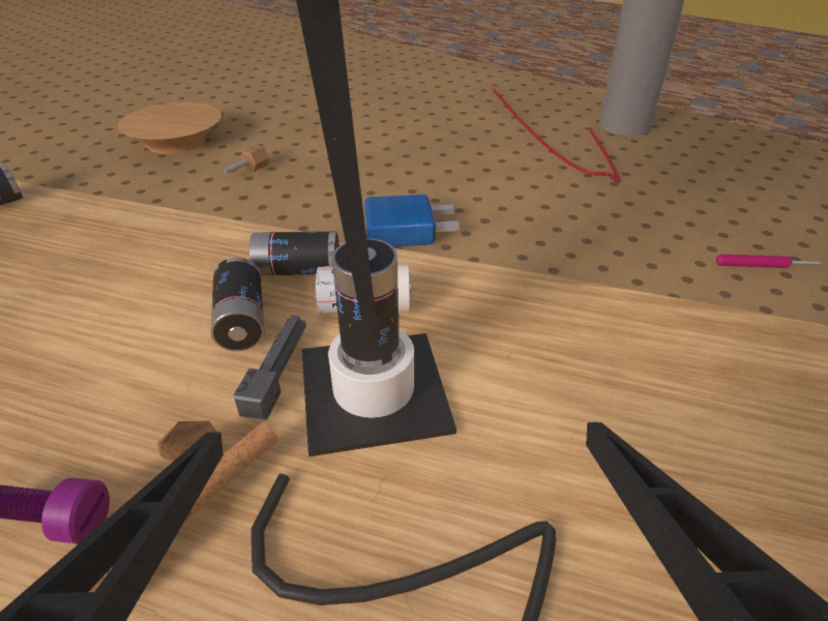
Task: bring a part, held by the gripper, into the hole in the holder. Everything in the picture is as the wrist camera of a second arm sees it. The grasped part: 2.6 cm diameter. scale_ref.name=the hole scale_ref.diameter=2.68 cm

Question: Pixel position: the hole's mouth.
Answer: (371, 350)
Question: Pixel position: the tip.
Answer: (370, 347)
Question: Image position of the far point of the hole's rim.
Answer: (370, 330)
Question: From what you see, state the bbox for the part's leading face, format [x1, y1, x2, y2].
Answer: [341, 328, 399, 368]
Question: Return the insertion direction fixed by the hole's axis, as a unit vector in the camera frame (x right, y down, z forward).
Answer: [0.00, 0.77, 0.64]
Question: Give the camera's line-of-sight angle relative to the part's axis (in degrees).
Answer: 47 deg
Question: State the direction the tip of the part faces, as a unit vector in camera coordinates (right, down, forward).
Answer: [0.00, 0.77, 0.64]
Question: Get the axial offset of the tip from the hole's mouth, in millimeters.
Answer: 1.6 mm
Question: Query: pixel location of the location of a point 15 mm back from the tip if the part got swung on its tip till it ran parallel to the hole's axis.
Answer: (368, 322)
